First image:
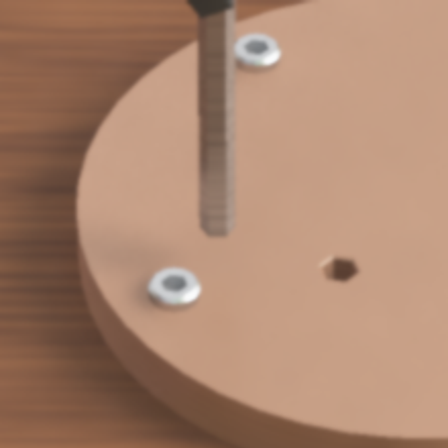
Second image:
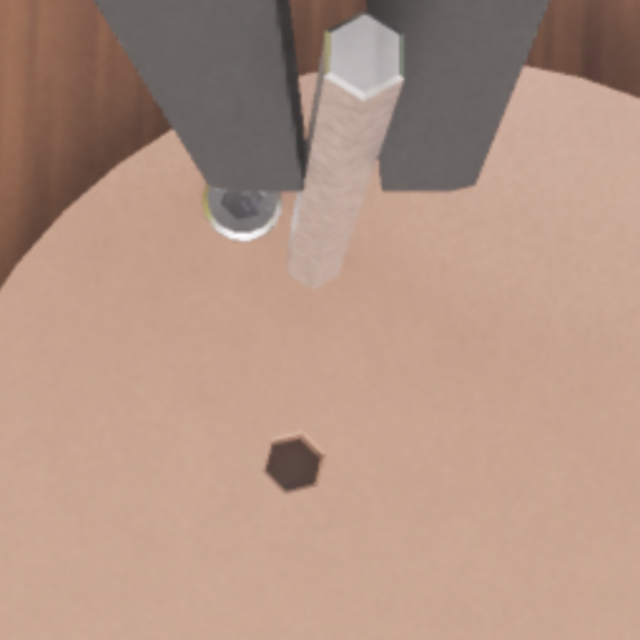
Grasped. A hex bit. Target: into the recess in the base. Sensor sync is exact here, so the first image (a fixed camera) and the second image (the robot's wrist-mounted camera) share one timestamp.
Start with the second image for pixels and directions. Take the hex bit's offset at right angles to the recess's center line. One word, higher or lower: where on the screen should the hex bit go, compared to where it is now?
lower
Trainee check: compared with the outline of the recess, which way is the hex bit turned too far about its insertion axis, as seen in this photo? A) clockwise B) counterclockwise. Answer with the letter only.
B
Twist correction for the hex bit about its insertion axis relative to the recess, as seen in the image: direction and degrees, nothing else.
clockwise 14°
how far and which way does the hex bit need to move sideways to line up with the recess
1.2 mm left
